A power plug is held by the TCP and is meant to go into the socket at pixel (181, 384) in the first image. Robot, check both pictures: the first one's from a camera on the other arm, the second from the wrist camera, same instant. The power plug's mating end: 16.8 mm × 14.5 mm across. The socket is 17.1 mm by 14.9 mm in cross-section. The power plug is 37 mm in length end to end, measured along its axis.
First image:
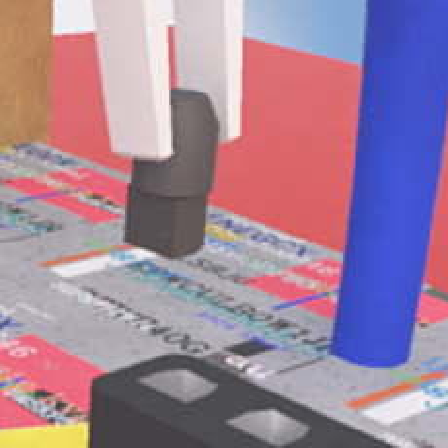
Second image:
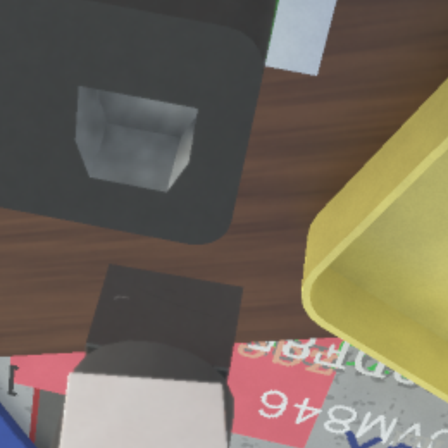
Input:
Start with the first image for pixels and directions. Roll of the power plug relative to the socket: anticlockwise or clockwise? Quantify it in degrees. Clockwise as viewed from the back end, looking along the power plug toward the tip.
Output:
Anticlockwise, 2 degrees
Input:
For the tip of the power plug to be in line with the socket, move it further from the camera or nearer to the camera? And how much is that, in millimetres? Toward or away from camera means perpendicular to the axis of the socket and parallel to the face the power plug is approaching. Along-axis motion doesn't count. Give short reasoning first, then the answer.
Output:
The first image: tip at (167, 246), socket at (181, 384)
The second image: tip at (170, 317), socket at (132, 142)
Let g be the gap along the axis, d the offset away from the first image's camera, and s the offset to the right in the first image
s ≈ -6.7 mm
In the first image it looks 33.6 mm out along the axis: 0.92 g + 0.4 d = 33.6
In the second image it looks 11.2 mm across the axis (right is positive): 0.78 d - 0.62 s = 11.2
Solving: g = 32.6 mm, d = 9.0 mm
Answer: Nearer, 9.0 mm
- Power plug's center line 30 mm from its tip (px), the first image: (177, 122)
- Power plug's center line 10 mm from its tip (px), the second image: (158, 372)
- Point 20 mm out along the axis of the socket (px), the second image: (106, 226)
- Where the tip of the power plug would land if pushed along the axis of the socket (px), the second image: (204, 168)
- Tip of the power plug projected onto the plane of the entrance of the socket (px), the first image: (157, 368)
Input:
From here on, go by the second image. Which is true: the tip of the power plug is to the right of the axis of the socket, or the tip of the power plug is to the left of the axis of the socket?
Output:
Right
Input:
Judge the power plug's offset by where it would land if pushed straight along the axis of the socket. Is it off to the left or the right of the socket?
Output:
right
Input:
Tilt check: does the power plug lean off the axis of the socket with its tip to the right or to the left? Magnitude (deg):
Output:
0 degrees
